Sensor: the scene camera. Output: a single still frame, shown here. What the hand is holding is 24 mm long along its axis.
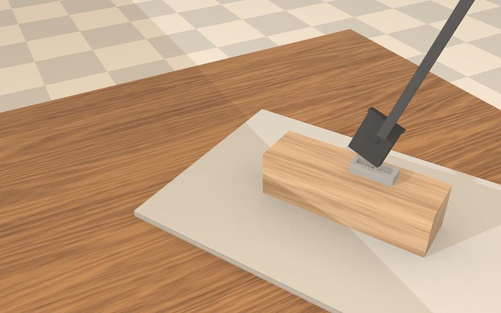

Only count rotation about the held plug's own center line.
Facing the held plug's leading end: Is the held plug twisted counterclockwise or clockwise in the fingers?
Counterclockwise
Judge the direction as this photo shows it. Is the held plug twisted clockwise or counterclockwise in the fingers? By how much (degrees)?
13 degrees clockwise
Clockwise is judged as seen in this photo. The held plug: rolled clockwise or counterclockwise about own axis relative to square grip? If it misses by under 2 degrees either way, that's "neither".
Clockwise
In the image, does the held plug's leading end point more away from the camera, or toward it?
Away
